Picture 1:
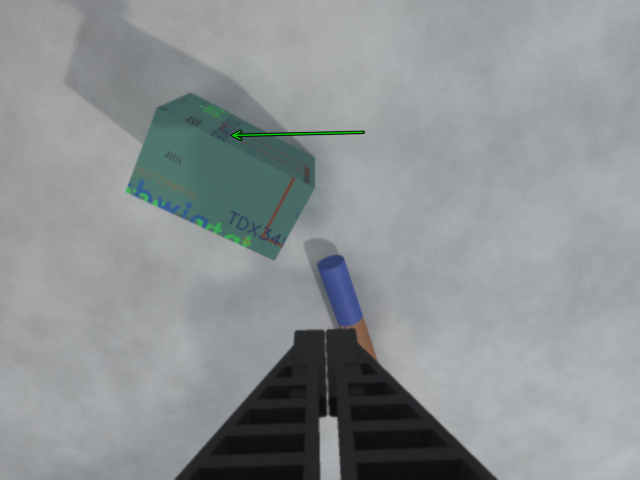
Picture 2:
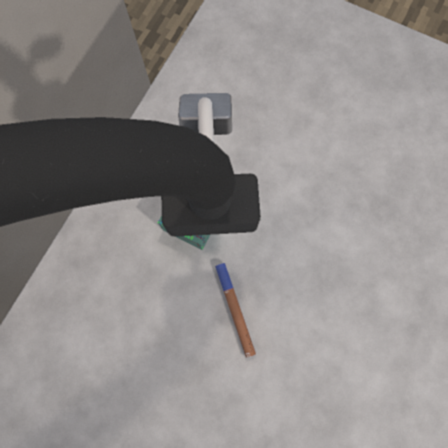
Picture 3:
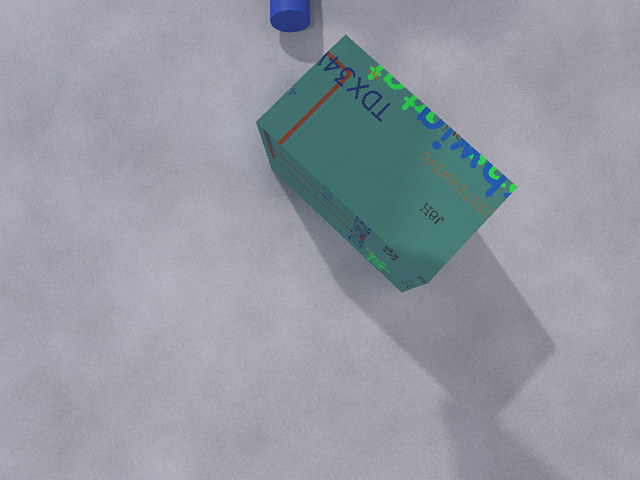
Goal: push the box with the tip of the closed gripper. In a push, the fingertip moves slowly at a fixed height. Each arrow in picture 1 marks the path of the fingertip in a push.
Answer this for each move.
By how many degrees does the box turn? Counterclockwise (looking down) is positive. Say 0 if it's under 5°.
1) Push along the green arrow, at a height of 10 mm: 17
